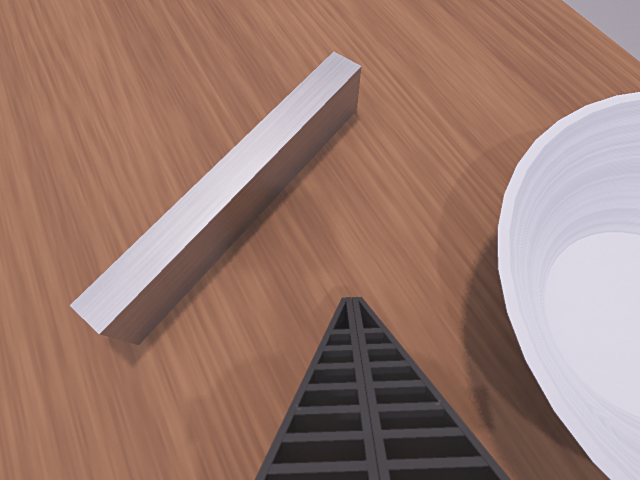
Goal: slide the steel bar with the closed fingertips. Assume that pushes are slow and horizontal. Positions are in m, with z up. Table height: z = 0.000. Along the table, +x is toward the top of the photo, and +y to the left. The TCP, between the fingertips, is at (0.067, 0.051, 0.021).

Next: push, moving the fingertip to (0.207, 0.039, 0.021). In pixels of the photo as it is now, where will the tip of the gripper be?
(366, 40)

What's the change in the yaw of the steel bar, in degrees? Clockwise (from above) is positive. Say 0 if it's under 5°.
0
